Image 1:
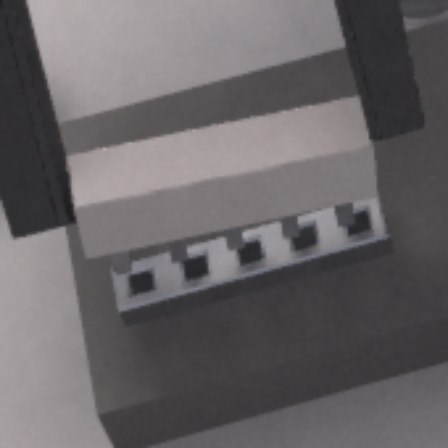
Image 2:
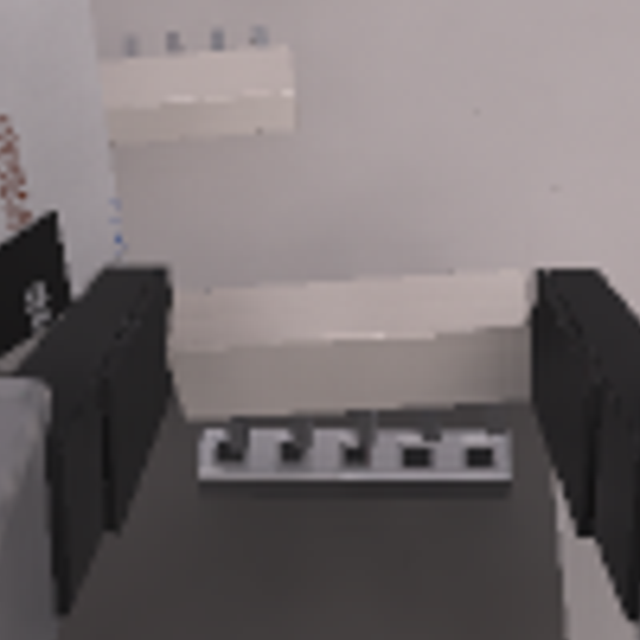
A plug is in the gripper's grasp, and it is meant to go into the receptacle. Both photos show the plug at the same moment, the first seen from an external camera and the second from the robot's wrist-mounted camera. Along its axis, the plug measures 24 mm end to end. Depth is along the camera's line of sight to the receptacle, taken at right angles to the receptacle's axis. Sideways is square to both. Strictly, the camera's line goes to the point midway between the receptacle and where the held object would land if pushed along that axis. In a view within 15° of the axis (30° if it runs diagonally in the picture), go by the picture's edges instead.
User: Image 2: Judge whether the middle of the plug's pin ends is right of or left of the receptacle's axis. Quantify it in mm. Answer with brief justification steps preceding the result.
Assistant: Bottom at [366, 436], receptacle at [354, 452]
Gap along the axis ≈ 3.2 mm
Pushed straight in, it lands at [366, 452]
Its miss has a component of 11.7 px right
Scale that way ≈ 7.88 px/mm
Offset = 11.7 / 7.88 = 1.5 mm
=> Right, 1.5 mm
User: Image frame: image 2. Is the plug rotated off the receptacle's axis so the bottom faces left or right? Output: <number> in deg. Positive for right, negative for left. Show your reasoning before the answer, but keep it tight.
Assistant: Bottom at [366, 436]
20 mm back along its center line: [350, 332]
If it were straight, that would be at [369, 331]
The difference has a component of 19.5 px left
At about 8.73 px/mm, that's 19.5 / 8.73 = 2.2 mm
Its upper end leans asin(2.2 / 20) = 6° that way, so its bottom points right
=> 6
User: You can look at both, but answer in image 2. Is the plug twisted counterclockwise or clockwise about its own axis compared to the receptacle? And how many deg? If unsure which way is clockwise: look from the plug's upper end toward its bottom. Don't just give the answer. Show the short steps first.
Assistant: Across its bottom, its midline runs from [231, 443] to [504, 428]
Matched to the receptacle, that would run from [231, 443] to [504, 428]
So it's rolled about 0°
=> 0 deg
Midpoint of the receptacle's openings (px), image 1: [249, 250]
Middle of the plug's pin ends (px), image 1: [234, 242]
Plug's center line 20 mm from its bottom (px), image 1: [222, 167]
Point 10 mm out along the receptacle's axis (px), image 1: [235, 216]
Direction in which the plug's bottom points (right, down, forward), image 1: [-0.06, 0.63, 0.77]
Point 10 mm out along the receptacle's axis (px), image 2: [355, 403]
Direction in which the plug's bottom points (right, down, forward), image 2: [0.13, 0.69, 0.71]
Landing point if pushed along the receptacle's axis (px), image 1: [239, 253]
